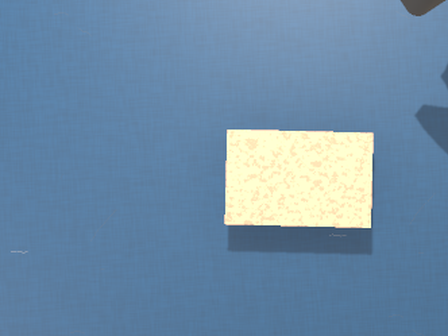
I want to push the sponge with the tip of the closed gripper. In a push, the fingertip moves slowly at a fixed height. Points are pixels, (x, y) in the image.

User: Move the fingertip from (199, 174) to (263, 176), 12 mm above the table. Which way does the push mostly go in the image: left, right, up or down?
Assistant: right

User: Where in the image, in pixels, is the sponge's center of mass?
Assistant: (299, 177)

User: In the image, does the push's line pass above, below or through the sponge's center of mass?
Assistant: Through it

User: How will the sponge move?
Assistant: It slides along with almost no turn.
